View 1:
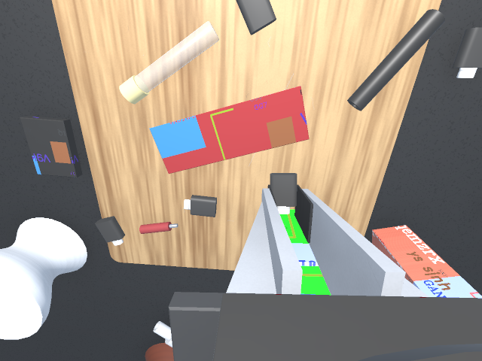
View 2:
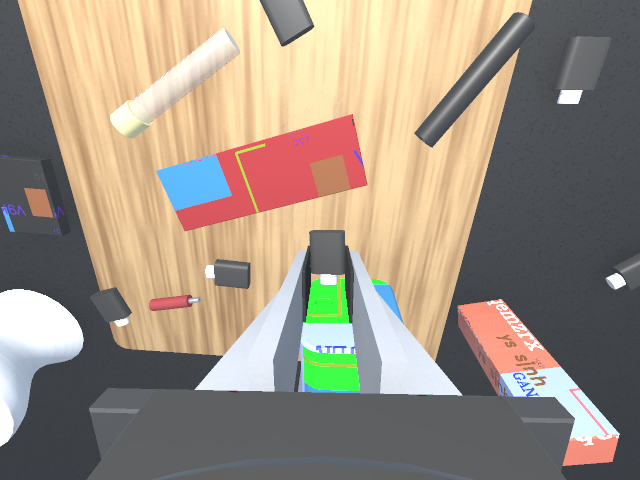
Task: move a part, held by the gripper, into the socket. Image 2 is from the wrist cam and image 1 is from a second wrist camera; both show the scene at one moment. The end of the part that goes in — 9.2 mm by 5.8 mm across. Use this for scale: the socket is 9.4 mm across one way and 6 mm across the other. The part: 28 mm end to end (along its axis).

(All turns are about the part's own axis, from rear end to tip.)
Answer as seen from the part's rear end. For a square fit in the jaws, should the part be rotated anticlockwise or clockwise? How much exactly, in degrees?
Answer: anticlockwise, 10°
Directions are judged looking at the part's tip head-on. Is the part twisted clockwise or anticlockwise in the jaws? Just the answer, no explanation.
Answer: anticlockwise
